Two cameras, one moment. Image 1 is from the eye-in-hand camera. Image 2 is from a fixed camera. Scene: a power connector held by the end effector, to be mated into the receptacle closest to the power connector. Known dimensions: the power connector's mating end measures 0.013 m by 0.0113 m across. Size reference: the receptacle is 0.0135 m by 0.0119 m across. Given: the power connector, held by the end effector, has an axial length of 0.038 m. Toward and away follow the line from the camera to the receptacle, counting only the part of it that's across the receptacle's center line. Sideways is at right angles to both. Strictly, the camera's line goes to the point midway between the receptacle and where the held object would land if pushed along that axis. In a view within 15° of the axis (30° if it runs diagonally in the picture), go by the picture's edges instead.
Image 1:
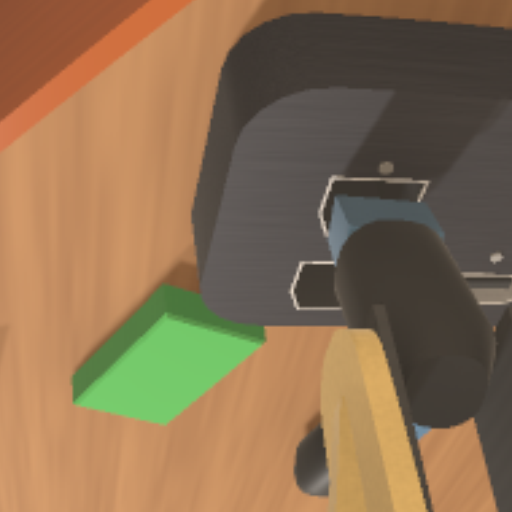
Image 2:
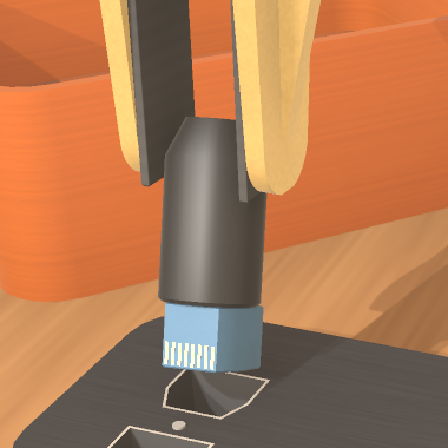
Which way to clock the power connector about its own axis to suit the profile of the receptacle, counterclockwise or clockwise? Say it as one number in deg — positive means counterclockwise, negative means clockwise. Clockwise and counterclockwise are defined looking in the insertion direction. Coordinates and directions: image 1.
0
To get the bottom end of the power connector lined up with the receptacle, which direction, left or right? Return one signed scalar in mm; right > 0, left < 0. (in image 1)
0.3
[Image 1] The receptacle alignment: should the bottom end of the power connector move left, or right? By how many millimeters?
Right, 0.3 mm
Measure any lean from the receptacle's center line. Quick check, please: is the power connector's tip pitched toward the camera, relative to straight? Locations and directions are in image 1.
No
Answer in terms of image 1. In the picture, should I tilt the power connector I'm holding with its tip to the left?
No
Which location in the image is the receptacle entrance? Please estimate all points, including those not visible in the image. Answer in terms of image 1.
(369, 208)
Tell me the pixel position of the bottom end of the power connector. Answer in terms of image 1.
(373, 235)
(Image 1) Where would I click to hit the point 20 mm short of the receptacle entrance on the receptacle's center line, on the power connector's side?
(397, 328)
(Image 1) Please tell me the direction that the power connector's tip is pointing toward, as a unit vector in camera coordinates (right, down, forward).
[0.08, -0.53, 0.84]
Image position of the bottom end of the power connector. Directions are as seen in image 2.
(206, 367)
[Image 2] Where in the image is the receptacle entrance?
(210, 392)
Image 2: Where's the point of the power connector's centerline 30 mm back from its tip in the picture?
(216, 174)
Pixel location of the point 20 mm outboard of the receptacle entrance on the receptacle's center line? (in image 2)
(199, 280)
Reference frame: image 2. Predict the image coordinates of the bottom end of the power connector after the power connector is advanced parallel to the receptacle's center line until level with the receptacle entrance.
(208, 392)
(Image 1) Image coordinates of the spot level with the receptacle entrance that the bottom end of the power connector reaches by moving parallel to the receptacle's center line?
(367, 208)
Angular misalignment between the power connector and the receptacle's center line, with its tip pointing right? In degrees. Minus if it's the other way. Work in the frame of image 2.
-9
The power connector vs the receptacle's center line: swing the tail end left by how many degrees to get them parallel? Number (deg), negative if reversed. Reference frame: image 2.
9
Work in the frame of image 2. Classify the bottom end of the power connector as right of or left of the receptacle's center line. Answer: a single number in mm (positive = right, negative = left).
-0.3
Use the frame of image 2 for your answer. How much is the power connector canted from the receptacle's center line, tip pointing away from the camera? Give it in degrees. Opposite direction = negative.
-25
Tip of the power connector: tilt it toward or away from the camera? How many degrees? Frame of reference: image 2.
Away, 25°
